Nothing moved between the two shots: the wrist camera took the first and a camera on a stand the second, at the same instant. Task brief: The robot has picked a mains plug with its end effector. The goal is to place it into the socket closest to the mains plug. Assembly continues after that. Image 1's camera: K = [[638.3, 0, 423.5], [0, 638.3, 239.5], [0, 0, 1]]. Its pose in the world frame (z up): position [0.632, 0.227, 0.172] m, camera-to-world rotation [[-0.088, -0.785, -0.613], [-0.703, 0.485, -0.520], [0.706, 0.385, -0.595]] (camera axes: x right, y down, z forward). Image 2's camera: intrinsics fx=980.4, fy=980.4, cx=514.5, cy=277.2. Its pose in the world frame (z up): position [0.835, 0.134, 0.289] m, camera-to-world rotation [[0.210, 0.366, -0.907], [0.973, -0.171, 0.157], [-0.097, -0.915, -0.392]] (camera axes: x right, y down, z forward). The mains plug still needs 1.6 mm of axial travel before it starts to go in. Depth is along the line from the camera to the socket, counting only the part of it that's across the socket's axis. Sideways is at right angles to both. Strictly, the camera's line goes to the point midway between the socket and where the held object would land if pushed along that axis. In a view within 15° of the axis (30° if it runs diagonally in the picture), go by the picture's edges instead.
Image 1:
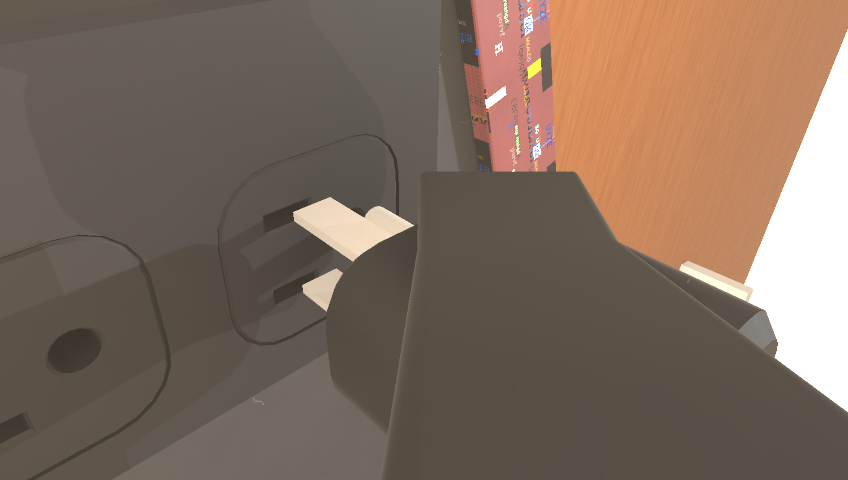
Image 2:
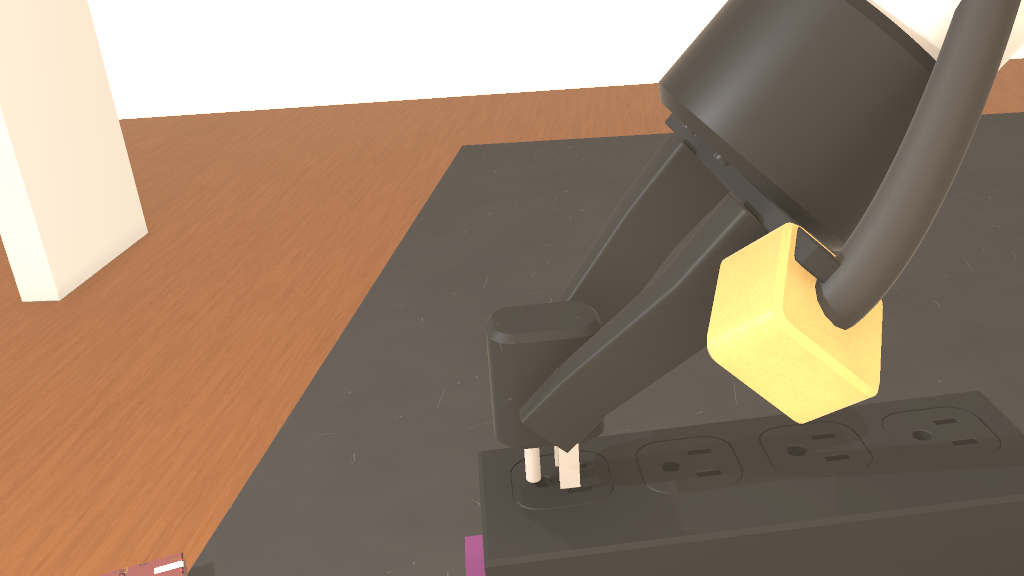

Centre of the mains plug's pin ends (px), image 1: [342, 232]
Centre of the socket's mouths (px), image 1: [320, 241]
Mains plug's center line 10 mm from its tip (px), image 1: [384, 259]
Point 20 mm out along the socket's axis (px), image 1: [411, 298]
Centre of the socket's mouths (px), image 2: [561, 479]
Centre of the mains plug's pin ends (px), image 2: [551, 477]
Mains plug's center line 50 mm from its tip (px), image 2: [543, 339]
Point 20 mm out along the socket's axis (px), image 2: [556, 426]
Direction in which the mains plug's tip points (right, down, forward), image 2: [0.06, 0.92, 0.39]
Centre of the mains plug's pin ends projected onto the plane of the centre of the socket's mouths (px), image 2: [552, 481]
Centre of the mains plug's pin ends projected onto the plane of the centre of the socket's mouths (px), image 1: [336, 228]

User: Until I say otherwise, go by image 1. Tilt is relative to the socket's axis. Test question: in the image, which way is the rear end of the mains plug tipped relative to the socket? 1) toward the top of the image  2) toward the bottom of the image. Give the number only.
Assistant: 2

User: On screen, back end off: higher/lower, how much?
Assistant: Lower, 2°

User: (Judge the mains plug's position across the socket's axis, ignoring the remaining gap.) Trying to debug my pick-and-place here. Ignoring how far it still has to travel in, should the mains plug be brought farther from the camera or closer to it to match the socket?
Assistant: Closer

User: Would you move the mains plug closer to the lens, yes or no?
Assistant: Yes

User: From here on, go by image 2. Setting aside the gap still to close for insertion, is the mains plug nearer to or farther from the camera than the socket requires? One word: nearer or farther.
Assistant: nearer

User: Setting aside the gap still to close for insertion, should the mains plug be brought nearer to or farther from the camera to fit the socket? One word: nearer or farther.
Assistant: farther
